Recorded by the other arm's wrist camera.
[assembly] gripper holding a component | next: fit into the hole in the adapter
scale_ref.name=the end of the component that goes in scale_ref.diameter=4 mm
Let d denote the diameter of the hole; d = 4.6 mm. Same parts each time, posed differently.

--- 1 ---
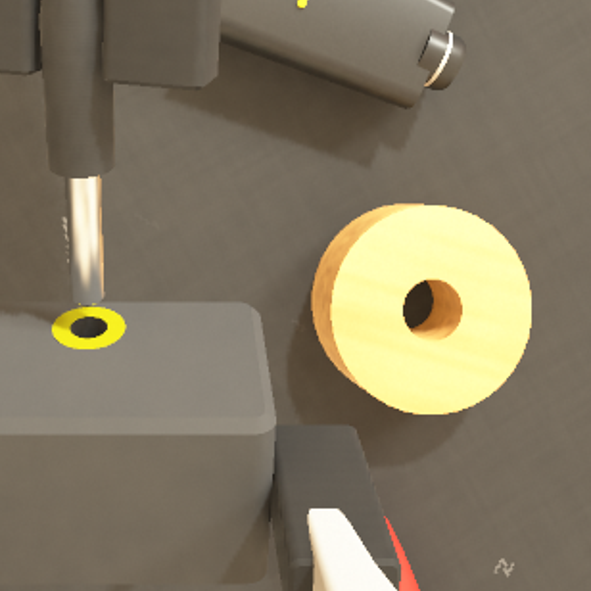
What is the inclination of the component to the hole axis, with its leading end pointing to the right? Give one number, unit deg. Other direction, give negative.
0
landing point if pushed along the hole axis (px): (88, 327)
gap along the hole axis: 4.0 mm

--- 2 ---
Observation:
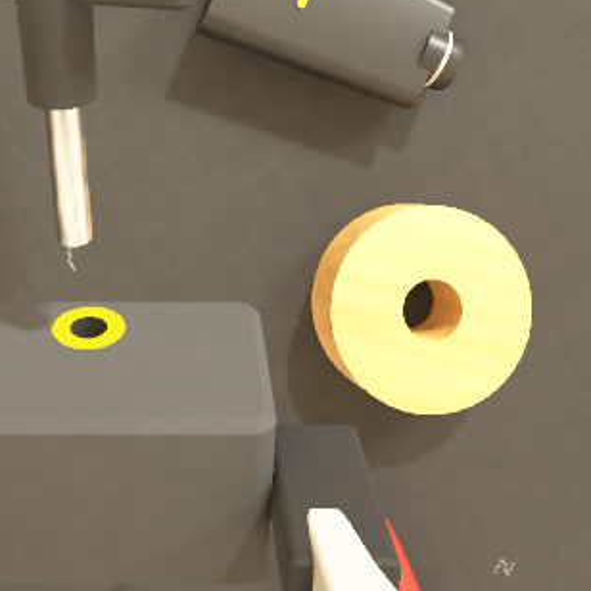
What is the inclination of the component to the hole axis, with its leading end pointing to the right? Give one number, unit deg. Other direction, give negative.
2
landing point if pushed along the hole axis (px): (79, 341)
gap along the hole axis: 13.5 mm

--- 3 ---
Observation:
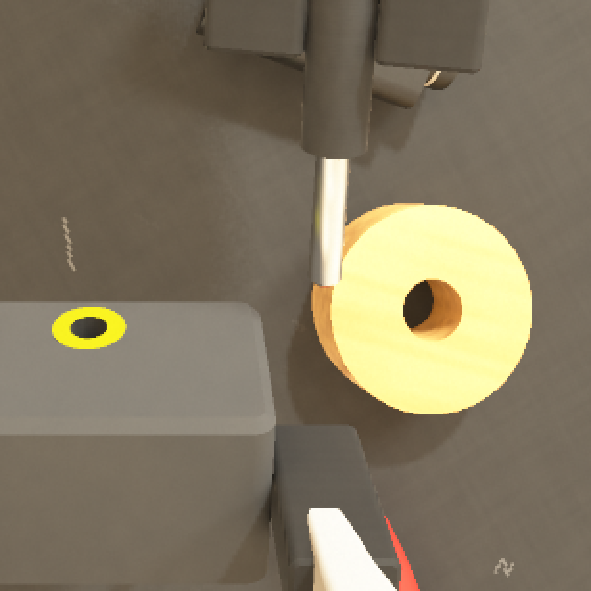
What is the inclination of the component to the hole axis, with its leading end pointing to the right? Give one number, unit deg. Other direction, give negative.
0
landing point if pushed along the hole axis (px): (321, 315)
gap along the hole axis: 4.9 mm

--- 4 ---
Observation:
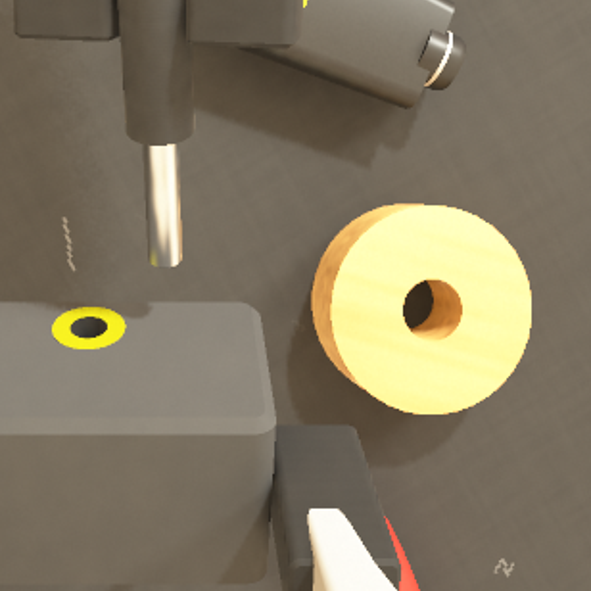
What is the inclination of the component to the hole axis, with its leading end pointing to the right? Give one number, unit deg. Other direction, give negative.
2
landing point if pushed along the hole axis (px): (165, 321)
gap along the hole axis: 8.4 mm

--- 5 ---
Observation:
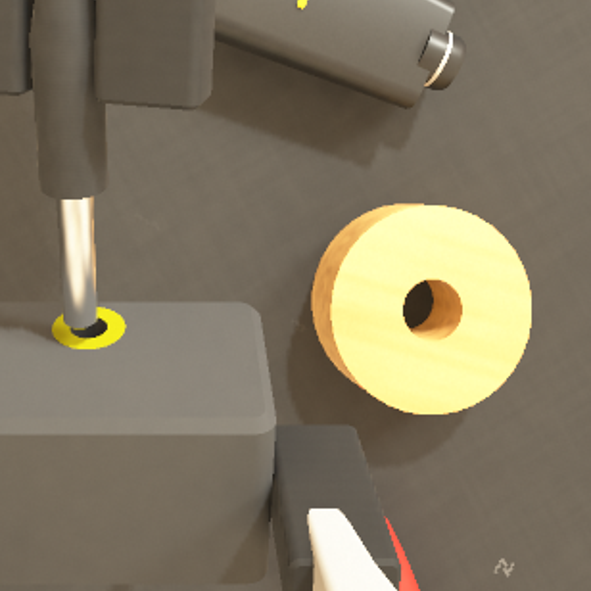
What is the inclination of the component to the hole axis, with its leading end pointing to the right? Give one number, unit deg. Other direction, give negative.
0
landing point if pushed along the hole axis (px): (81, 341)
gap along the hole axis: 2.7 mm

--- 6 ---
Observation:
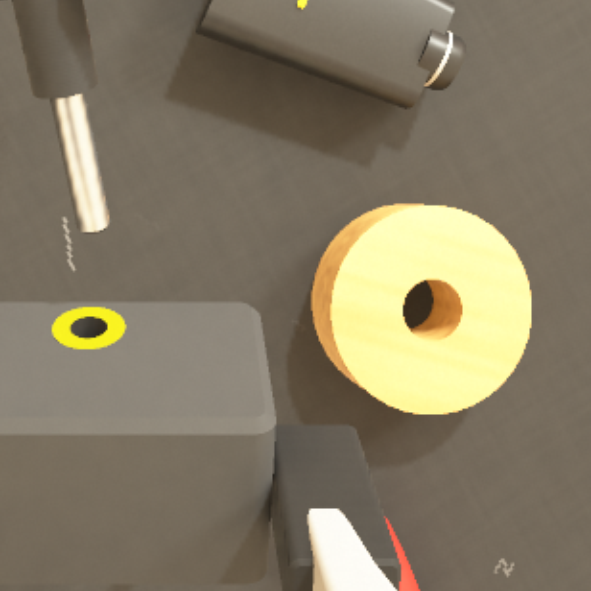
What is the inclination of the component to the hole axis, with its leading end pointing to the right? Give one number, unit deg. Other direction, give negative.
8
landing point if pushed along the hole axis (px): (97, 311)
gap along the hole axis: 11.8 mm

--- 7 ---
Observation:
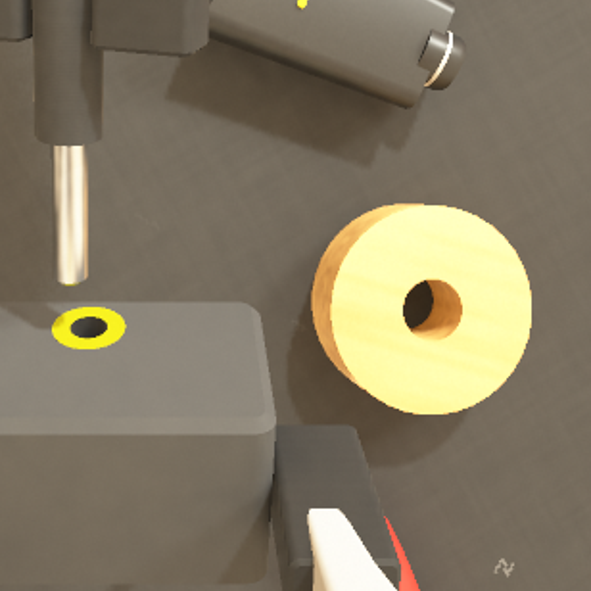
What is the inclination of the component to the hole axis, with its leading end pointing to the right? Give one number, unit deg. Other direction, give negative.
-2
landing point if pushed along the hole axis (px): (72, 331)
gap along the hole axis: 7.2 mm

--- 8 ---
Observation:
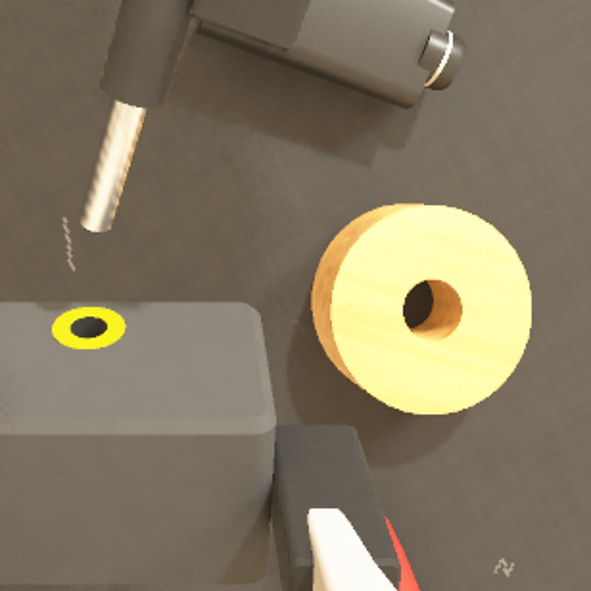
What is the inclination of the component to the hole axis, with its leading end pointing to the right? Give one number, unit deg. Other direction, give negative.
-15
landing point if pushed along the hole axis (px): (97, 320)
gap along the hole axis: 13.3 mm
